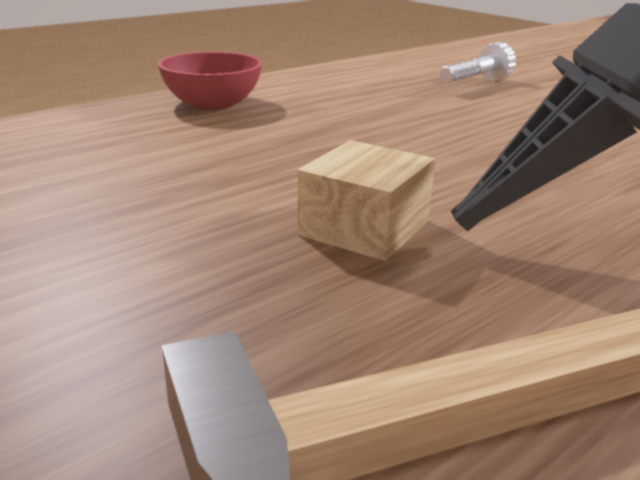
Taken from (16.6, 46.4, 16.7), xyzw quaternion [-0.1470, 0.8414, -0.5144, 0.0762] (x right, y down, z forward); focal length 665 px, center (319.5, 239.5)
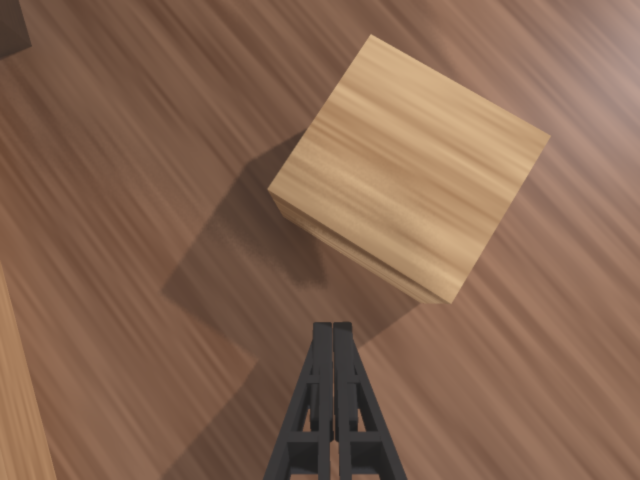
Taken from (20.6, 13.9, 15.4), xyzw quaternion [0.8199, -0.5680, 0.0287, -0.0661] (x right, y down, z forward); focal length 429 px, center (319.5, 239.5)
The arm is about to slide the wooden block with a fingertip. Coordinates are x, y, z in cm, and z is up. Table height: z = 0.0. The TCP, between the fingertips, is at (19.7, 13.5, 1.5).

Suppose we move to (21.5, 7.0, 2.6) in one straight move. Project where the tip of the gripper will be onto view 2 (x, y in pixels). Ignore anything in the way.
(568, 359)

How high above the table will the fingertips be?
2.6 cm

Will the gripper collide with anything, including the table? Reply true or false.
false

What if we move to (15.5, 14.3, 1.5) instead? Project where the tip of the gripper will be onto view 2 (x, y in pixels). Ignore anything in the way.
(260, 456)

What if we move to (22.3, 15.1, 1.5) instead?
(314, 240)

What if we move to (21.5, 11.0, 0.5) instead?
(421, 308)

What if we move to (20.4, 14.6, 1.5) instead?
(307, 298)

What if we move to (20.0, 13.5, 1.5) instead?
(334, 325)

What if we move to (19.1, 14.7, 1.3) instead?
(290, 338)
